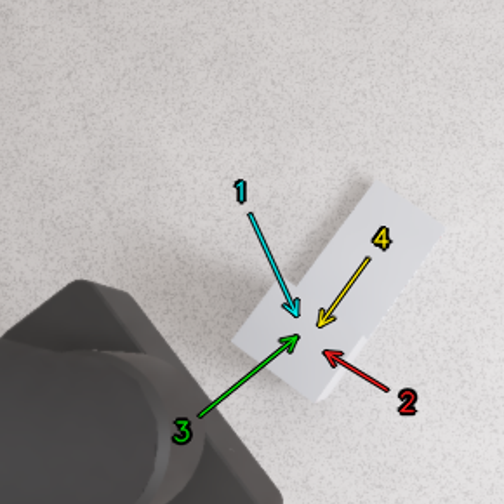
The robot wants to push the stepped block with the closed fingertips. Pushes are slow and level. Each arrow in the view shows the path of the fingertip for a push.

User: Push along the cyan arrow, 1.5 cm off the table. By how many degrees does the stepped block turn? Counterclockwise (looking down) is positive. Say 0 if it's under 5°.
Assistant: 19

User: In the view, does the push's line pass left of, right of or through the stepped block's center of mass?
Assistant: Left of it

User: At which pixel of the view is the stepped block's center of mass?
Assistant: [321, 320]

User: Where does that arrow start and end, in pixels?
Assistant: From [250, 214] to [296, 315]
